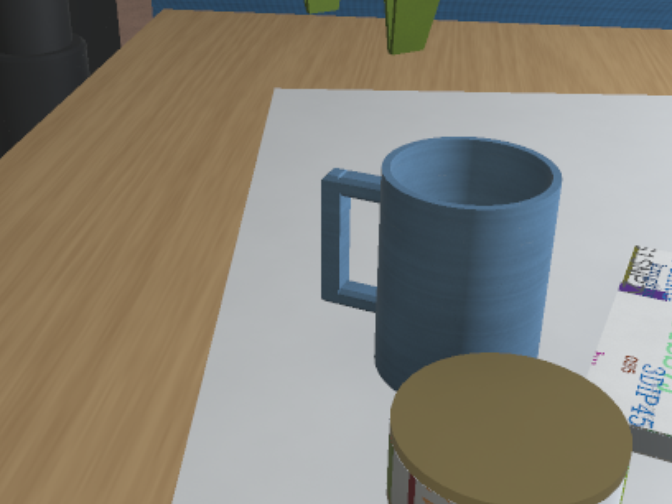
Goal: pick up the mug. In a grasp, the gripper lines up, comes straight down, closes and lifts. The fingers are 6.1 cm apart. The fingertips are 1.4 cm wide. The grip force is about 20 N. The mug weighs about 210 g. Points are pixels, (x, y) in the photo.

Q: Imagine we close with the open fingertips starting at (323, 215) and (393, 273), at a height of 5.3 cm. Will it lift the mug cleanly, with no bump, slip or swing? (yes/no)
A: no
